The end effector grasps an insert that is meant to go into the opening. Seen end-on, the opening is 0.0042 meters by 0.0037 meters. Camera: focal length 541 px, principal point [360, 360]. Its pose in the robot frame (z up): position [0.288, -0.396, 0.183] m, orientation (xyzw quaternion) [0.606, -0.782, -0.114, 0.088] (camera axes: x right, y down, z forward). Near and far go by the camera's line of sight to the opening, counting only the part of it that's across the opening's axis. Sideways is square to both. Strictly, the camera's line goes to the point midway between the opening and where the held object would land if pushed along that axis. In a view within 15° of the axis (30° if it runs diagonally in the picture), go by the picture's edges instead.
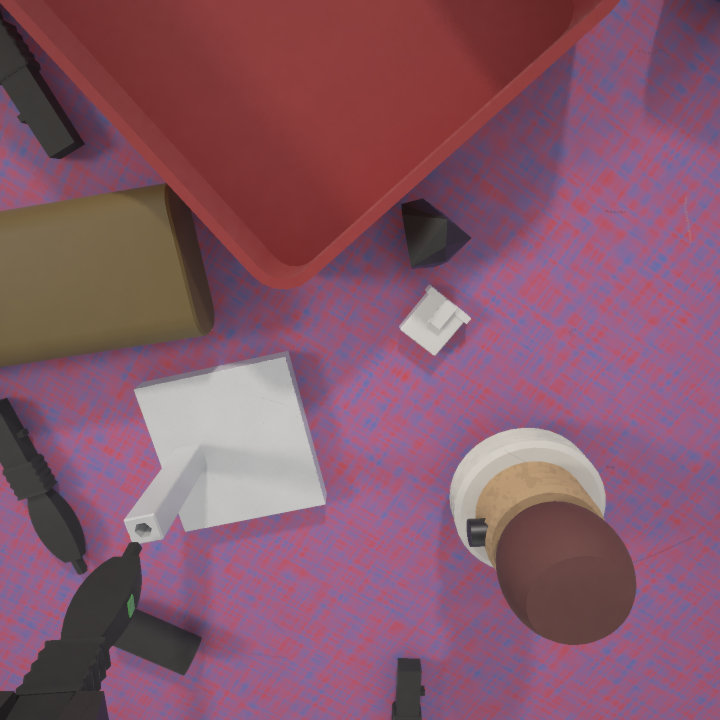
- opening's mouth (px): [143, 530]
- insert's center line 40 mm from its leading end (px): [55, 697]
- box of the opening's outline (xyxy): [134, 522, 151, 537]
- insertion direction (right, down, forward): [0.00, -0.28, 0.96]
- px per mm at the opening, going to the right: 4.4
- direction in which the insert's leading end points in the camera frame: [-0.08, -0.27, 0.96]
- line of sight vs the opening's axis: 39.3°
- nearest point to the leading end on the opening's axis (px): [138, 537]
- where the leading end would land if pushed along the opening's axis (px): [139, 539]

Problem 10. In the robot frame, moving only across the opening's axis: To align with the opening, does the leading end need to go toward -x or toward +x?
+x

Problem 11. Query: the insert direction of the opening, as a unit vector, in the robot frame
[0.00, 0.00, -1.00]

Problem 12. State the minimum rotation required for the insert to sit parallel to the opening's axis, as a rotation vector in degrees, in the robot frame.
[-5, 0, 0]

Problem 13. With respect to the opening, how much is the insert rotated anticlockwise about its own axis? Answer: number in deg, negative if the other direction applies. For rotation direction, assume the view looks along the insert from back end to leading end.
-12.5

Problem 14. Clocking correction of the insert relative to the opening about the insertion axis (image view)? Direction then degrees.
CCW 12.5 deg

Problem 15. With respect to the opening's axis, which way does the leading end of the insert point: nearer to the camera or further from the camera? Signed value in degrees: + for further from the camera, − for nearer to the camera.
3.6

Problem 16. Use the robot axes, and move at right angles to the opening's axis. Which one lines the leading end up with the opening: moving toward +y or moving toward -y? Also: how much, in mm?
-y, 1.6 mm

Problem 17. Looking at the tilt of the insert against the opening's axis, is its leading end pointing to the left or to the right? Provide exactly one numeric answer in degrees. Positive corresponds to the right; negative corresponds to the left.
-3.4

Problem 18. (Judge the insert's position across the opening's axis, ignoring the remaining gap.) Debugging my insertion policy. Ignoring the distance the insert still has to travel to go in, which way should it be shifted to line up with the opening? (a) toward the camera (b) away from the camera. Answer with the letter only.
a

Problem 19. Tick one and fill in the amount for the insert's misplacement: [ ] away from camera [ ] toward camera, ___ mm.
Away from camera, 2.6 mm
